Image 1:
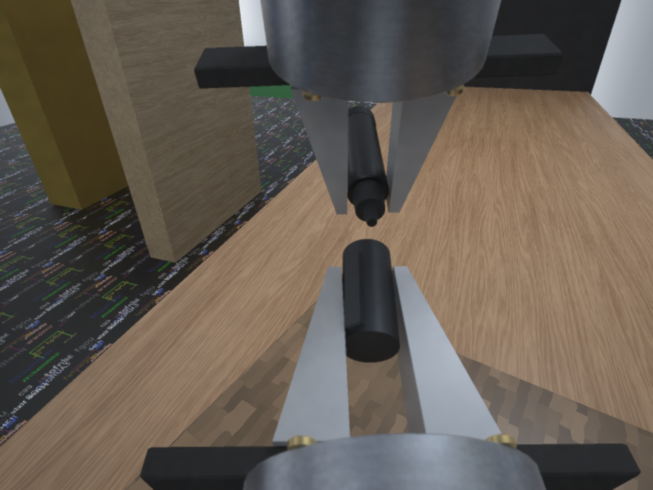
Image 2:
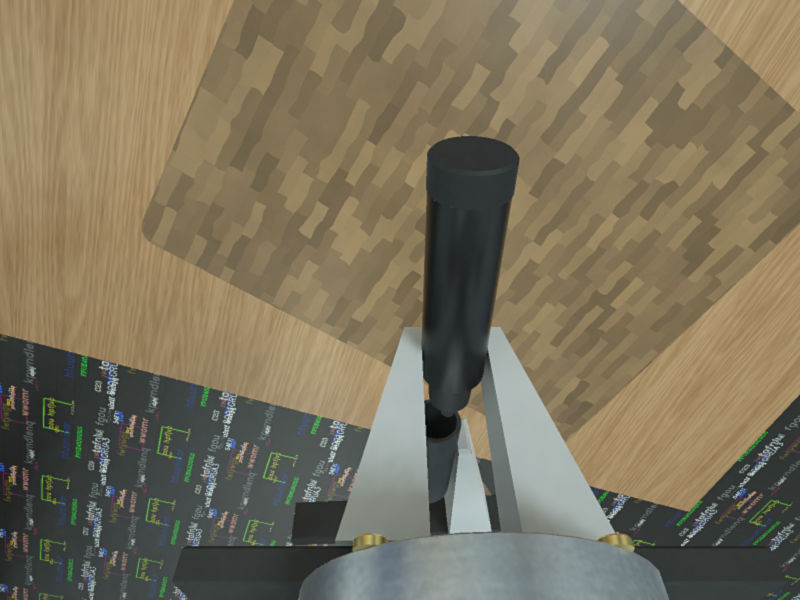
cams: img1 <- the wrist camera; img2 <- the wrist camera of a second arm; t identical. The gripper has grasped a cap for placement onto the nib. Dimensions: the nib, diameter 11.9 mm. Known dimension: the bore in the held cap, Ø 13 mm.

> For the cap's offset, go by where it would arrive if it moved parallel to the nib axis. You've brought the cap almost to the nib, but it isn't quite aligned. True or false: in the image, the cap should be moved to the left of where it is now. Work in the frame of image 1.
False
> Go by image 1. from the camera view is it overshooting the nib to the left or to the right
to the left
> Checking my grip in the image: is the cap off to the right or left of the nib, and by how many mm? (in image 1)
Left, 3.2 mm
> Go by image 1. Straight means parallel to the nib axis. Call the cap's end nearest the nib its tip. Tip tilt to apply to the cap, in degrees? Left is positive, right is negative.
+3°
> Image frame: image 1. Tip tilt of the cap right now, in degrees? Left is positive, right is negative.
-3°
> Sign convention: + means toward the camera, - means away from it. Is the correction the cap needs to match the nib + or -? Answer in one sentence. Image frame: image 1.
The correction is +.
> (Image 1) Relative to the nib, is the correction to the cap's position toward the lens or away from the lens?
Toward the lens
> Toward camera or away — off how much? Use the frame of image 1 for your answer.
4.6 mm away from the camera.
